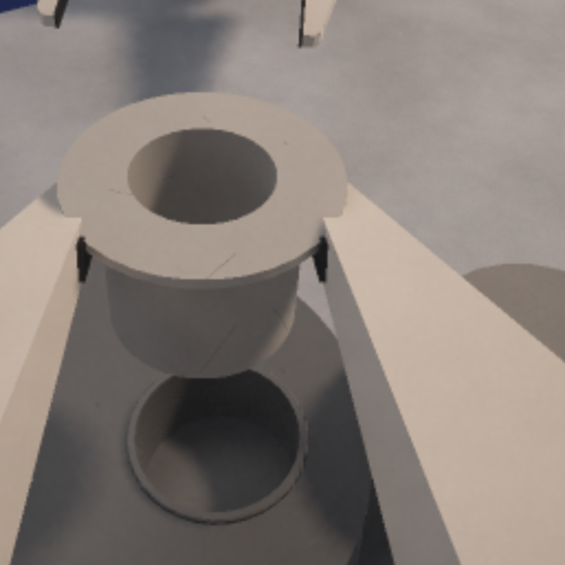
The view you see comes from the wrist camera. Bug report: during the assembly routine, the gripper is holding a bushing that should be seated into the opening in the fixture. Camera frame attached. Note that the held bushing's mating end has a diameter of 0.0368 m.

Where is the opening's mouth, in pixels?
(216, 431)

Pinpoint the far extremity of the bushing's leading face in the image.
(198, 236)

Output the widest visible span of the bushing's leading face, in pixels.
185 px

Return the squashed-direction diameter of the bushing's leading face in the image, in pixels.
141 px

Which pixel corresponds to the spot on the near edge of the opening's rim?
(222, 511)

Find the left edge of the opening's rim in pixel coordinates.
(134, 437)

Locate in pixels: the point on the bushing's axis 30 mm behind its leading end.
(202, 186)

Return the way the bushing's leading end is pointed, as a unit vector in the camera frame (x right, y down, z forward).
[0.00, 0.77, 0.64]

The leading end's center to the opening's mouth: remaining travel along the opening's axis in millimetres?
44.3 mm

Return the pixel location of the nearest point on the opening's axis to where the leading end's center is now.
(208, 308)

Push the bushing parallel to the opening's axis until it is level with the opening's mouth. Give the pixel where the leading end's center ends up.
(211, 425)

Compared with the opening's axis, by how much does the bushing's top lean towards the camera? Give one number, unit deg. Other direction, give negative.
-1

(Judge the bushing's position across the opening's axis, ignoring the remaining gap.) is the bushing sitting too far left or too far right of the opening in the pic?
too far left

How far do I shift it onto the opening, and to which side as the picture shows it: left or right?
1.2 mm to the right

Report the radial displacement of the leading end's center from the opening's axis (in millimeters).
2.3 mm

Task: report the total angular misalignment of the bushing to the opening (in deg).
3 degrees
